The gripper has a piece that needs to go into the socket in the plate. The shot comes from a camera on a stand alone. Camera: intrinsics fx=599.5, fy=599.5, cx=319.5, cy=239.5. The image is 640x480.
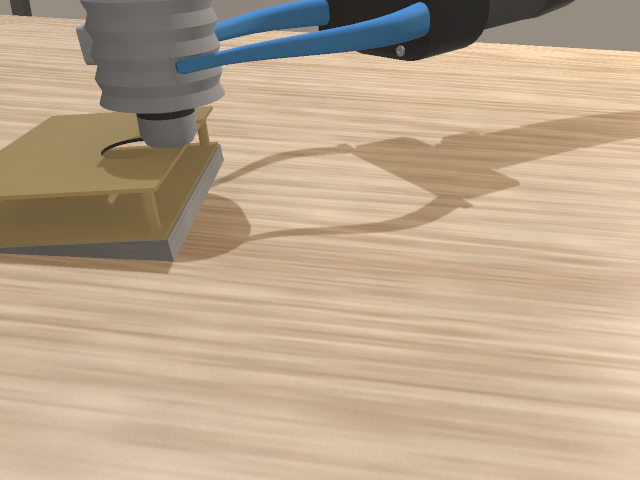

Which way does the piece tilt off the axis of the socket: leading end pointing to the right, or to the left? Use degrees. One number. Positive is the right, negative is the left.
-2

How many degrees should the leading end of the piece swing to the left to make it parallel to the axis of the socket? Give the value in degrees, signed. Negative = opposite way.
-2

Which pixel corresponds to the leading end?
(170, 140)

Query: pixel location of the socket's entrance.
(134, 147)

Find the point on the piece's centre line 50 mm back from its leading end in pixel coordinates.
(151, 14)

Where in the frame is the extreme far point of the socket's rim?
(133, 138)

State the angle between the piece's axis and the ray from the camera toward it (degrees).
73 deg

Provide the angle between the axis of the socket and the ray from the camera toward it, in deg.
73 deg

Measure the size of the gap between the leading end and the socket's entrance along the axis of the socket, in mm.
0.6 mm

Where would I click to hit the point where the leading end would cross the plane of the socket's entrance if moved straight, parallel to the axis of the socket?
(170, 141)

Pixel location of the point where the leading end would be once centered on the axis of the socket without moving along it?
(133, 146)
